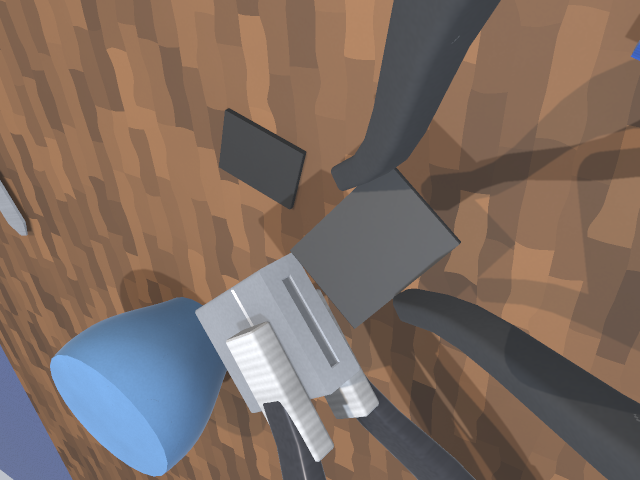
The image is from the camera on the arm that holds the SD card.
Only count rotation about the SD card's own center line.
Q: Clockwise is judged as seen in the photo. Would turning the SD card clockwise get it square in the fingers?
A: no
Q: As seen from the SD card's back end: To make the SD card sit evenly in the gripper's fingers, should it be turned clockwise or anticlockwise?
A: anticlockwise
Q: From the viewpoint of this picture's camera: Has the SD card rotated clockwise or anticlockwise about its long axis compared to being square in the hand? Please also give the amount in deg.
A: clockwise, 6.0 degrees
